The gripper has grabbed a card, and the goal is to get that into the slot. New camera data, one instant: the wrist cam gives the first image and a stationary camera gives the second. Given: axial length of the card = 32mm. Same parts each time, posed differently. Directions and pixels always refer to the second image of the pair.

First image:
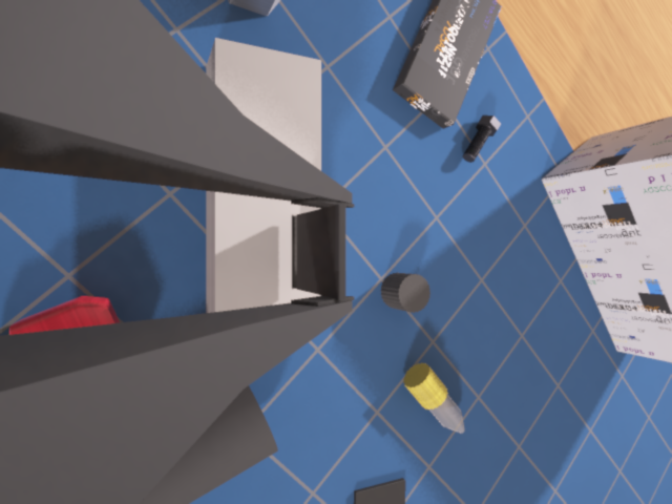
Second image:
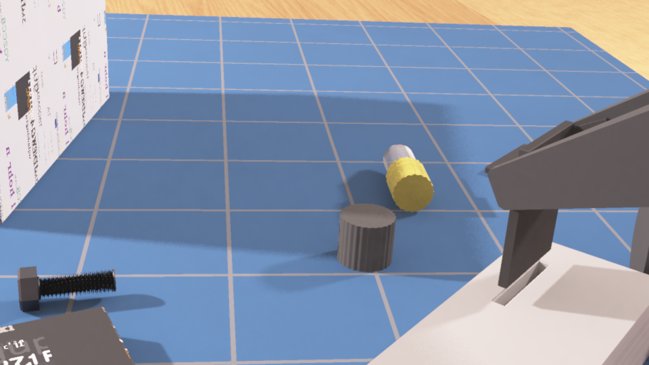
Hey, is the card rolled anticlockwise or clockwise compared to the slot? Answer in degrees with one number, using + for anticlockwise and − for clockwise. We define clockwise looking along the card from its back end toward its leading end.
0
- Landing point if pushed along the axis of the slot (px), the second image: (522,281)
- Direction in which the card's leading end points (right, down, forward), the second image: [-0.06, 0.91, 0.40]

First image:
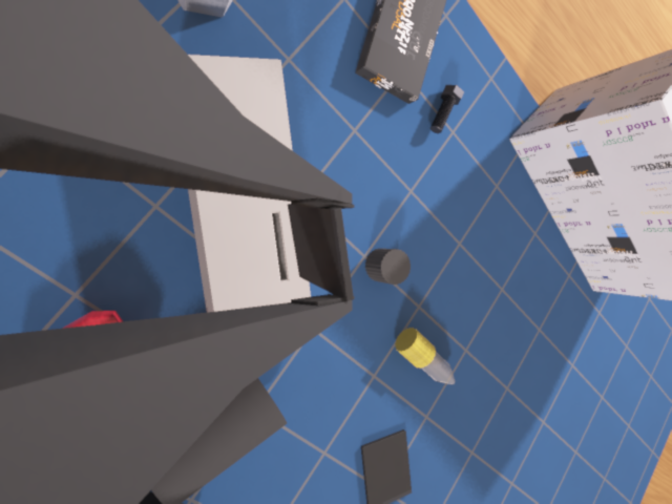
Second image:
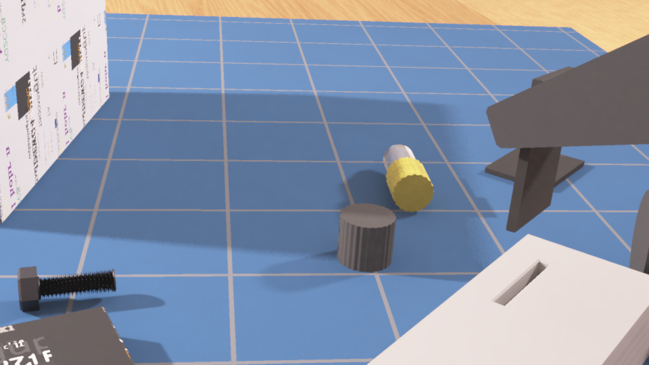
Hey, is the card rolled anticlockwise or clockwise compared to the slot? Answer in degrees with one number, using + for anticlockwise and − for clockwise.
+5
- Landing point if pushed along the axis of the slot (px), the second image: (517,285)
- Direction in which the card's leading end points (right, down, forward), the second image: [-0.10, 0.95, 0.30]

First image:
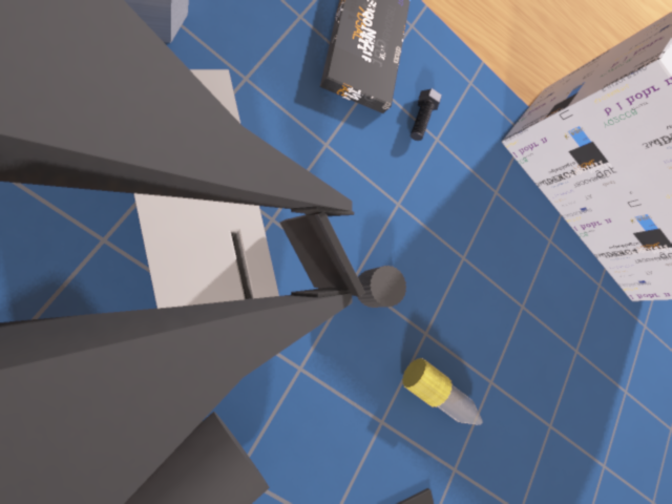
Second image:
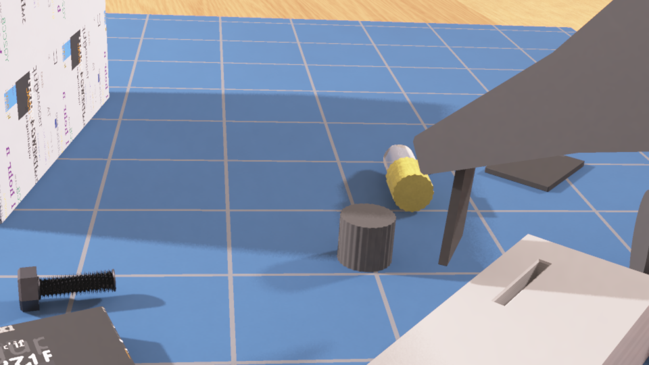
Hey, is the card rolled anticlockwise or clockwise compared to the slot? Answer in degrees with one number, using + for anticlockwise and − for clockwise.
+19
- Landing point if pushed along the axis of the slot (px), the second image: (449,256)
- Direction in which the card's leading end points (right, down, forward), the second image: [-0.14, 0.95, 0.28]

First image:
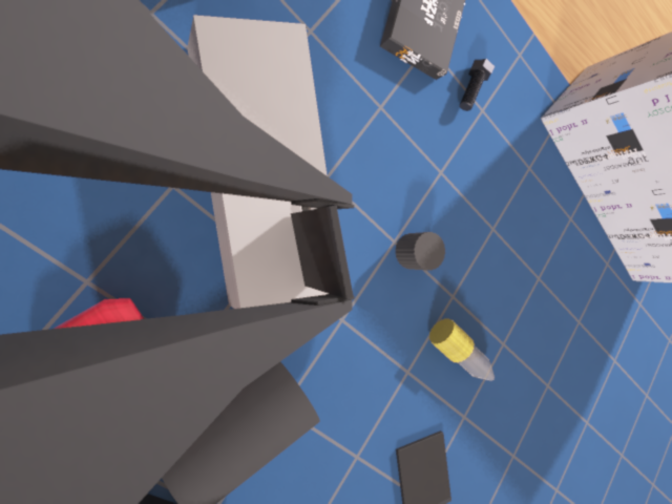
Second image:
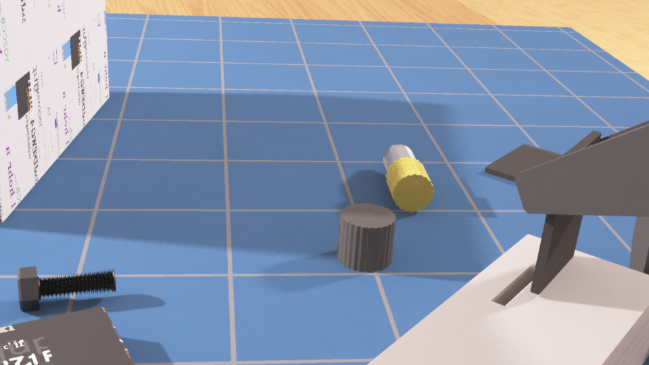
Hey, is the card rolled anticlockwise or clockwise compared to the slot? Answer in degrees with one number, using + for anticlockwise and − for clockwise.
+3
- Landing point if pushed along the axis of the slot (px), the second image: (552,275)
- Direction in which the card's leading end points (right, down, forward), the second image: [-0.09, 0.92, 0.39]
